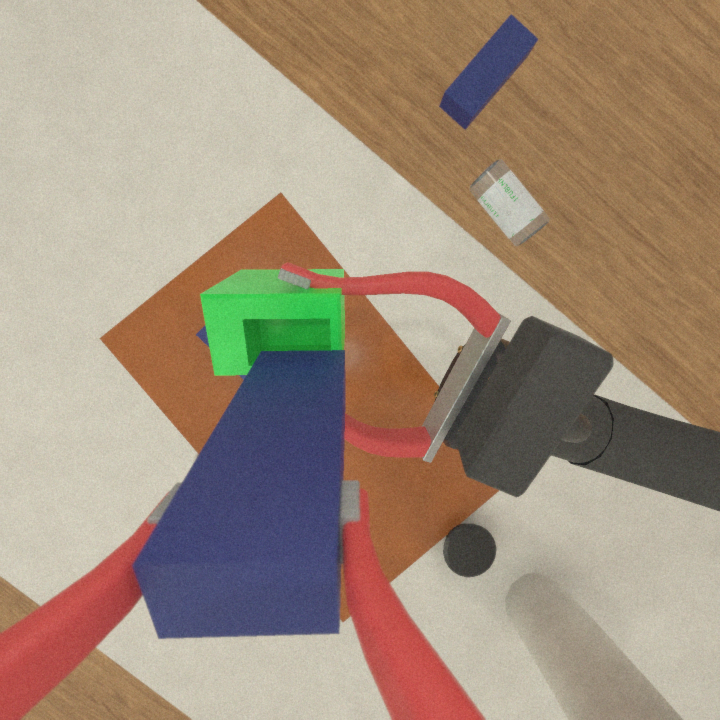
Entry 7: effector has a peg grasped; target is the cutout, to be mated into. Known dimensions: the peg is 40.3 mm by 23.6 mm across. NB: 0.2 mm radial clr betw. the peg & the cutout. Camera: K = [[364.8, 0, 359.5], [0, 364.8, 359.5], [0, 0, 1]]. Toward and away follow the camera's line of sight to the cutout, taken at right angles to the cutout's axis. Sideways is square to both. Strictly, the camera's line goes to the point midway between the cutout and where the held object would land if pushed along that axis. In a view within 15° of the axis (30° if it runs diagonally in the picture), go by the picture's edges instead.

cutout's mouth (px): (288, 343)
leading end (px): (304, 372)
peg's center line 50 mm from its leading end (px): (288, 430)
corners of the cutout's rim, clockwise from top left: (242, 319), (329, 318), (331, 365), (248, 366)
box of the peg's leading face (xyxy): [261, 350, 345, 394]
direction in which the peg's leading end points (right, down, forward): [-0.02, -0.40, 0.92]
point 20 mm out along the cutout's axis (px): (280, 359)
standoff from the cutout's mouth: 0 mm
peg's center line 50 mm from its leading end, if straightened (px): (288, 430)
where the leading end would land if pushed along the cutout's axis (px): (304, 372)

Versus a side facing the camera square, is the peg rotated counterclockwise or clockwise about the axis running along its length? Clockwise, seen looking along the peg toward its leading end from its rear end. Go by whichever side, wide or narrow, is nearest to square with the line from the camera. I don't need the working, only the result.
counterclockwise

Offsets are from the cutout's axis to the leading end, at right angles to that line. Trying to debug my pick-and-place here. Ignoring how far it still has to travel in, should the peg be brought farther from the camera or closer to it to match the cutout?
Closer

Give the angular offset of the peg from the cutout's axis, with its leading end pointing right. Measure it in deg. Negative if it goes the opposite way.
0
